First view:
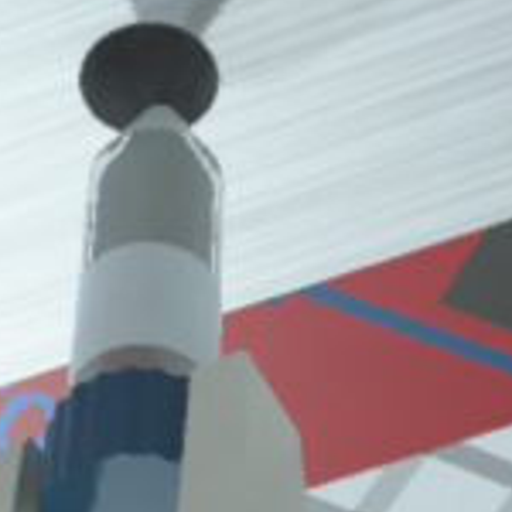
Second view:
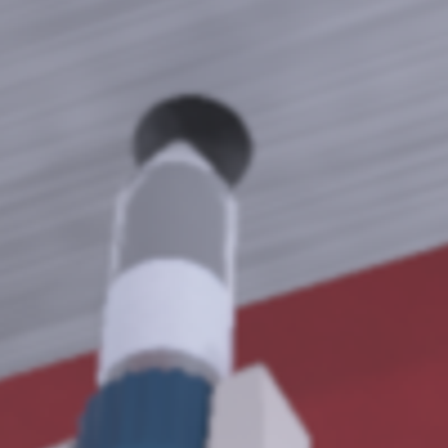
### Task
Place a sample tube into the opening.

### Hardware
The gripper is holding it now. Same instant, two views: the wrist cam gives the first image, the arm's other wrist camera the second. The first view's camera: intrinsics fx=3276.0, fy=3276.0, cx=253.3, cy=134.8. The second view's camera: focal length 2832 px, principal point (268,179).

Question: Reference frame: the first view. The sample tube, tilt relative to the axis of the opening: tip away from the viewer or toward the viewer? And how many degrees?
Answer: 2 degrees away

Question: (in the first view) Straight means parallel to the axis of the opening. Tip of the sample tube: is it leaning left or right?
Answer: Right.

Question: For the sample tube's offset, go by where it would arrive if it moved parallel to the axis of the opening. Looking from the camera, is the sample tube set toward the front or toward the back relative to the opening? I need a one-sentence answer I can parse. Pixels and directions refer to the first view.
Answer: It is set toward the back.

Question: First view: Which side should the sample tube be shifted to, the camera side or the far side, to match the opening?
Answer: The camera side, 1 mm.
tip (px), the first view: (160,119)
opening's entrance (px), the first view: (149,80)
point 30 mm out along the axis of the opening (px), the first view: (150,365)
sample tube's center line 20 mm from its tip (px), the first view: (149,295)
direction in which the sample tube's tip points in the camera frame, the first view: [0.01, -0.54, 0.84]
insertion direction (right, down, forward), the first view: [-0.03, -0.57, 0.82]
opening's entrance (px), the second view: (192,147)
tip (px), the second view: (179,154)
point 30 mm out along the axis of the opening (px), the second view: (160,365)
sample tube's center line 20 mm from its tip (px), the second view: (169,305)
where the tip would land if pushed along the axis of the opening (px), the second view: (182,135)
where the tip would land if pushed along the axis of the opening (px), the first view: (160,94)
